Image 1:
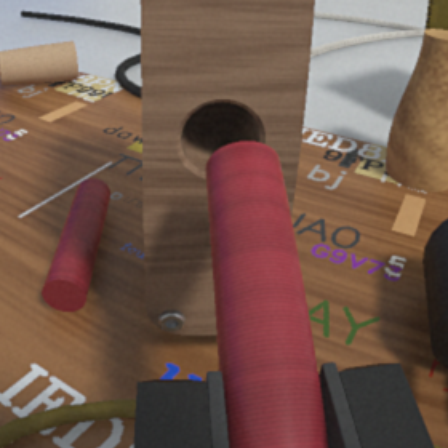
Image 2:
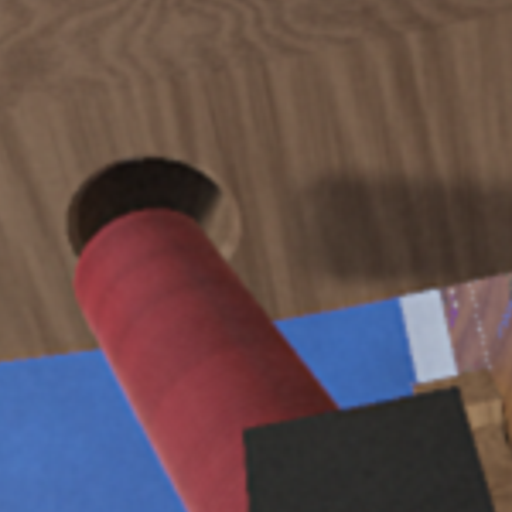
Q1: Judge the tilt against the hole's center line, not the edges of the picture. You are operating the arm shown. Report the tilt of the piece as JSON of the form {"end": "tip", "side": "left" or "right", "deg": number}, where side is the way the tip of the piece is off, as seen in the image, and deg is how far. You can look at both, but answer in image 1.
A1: {"end": "tip", "side": "right", "deg": 5}

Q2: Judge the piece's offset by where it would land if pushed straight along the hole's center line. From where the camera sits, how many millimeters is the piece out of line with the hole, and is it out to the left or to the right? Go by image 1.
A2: 2 mm, to the right

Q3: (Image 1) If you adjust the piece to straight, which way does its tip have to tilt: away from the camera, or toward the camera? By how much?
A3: Away from the camera, 20 degrees
